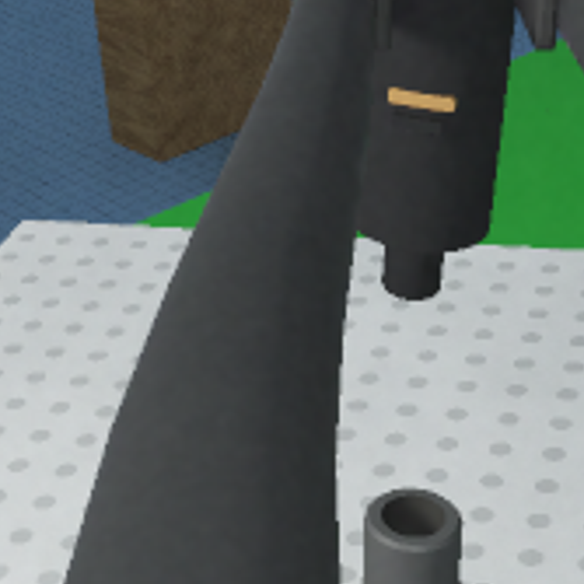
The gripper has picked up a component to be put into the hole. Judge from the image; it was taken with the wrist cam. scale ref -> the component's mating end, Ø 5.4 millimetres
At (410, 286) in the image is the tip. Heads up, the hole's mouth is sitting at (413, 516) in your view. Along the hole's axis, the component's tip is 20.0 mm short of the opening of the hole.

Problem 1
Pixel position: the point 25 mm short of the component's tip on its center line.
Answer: (437, 31)

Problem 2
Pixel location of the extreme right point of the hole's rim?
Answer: (446, 518)

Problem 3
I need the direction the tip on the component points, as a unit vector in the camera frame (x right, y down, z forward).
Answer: [-0.06, 0.94, 0.33]

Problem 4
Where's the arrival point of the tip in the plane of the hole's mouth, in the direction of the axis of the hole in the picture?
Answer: (403, 470)

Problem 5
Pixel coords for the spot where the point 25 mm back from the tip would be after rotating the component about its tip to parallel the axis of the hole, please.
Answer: (420, 31)

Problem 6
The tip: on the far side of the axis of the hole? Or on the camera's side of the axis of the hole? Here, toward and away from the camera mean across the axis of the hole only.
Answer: Far side

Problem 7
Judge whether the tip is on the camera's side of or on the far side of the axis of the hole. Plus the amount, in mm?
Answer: Far side, 7 mm
